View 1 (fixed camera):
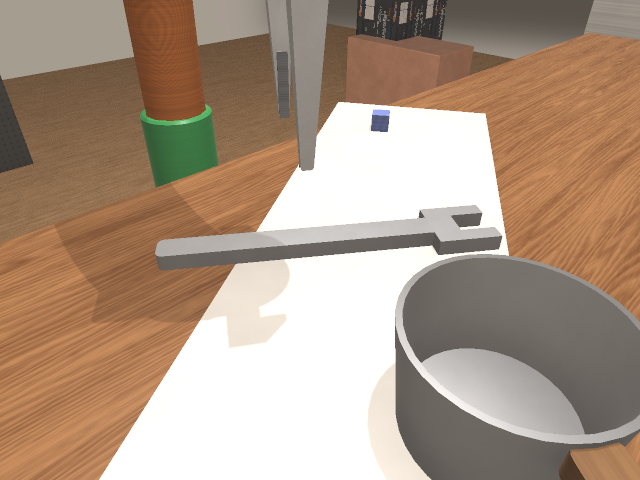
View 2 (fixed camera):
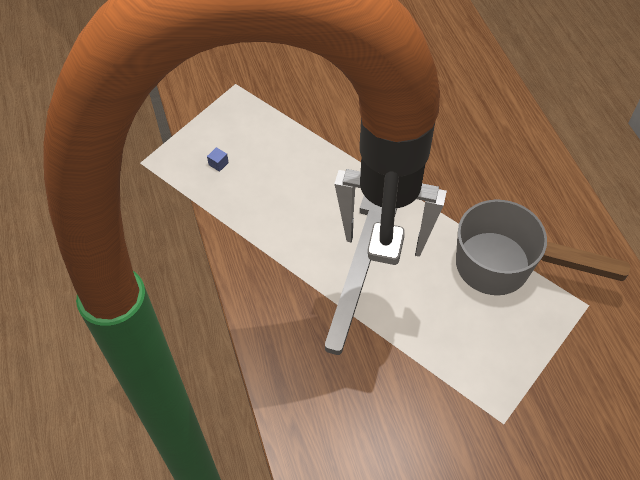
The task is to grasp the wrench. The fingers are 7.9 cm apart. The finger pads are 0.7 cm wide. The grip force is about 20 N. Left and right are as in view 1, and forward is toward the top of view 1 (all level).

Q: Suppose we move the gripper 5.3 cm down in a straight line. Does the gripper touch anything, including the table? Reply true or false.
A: false
